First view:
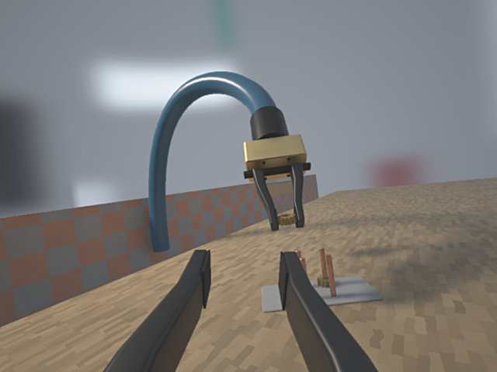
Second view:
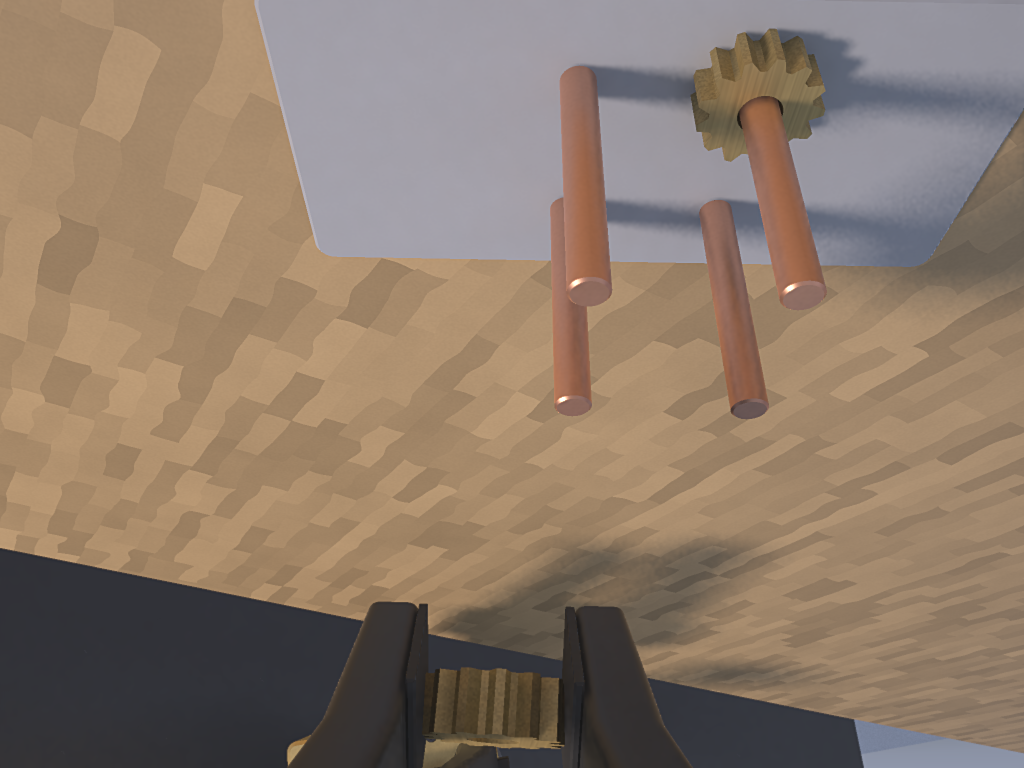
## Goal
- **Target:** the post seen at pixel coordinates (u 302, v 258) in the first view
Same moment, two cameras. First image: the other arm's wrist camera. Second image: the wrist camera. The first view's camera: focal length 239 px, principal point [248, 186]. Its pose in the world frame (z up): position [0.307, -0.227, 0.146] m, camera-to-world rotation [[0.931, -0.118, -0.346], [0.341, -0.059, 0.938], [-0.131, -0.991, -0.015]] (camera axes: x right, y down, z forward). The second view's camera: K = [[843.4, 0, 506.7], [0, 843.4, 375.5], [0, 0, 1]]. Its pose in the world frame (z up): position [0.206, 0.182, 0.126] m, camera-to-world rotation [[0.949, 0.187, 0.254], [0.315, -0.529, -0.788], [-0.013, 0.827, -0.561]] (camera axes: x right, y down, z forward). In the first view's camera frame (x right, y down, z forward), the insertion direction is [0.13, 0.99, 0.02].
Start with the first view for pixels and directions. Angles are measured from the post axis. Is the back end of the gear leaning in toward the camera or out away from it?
toward

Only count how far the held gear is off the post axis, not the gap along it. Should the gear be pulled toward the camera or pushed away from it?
pushed

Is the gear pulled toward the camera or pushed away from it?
pulled

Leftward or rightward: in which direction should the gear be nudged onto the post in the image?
Rightward

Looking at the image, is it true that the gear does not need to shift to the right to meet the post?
No

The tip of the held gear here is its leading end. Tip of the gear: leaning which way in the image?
Right

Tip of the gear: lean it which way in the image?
Left
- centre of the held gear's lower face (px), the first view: [287, 222]
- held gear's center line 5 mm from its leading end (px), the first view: [286, 218]
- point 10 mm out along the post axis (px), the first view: [301, 249]
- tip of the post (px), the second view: [573, 407]
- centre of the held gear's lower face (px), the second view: [496, 680]
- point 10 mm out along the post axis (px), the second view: [574, 456]
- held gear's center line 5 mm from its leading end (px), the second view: [494, 714]
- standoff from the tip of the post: 46.2 mm
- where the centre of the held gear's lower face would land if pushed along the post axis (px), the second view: [501, 423]
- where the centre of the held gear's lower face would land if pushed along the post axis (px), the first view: [292, 260]

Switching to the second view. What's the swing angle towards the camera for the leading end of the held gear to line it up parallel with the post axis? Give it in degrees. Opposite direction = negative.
-6

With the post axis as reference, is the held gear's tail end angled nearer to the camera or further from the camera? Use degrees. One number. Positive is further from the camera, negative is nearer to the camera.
6
